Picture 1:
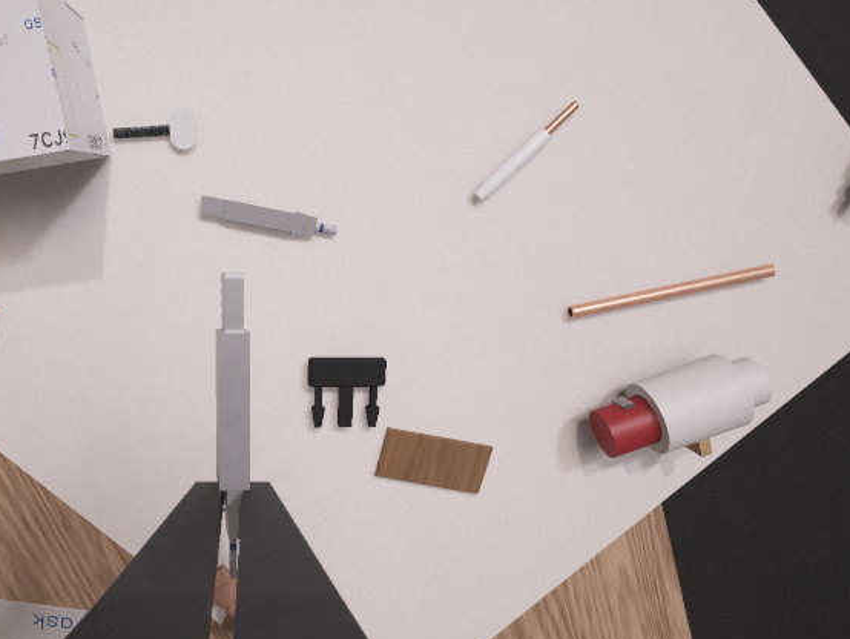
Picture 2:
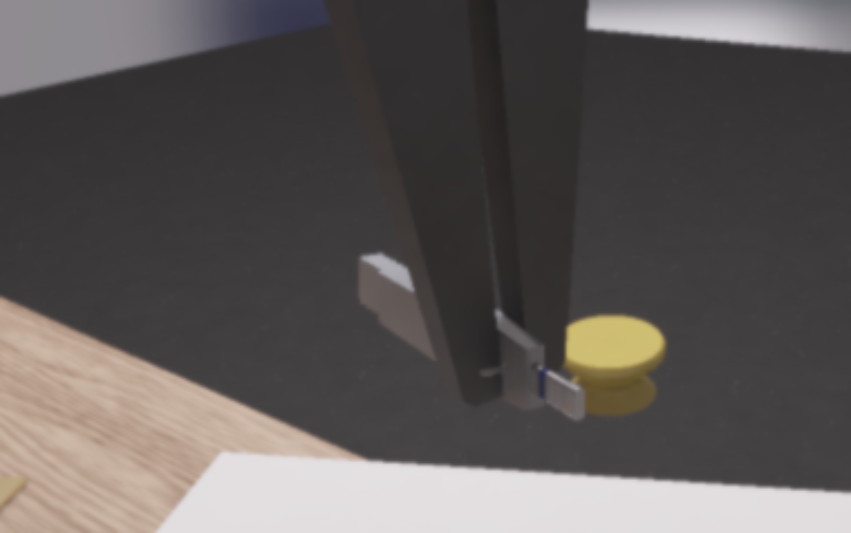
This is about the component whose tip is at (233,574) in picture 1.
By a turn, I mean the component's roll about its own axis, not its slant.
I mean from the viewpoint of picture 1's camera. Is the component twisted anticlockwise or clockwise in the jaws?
Anticlockwise

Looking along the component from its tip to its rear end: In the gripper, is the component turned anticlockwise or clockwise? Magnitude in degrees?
Clockwise, 7°

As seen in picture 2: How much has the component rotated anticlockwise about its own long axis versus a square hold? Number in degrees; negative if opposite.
-7
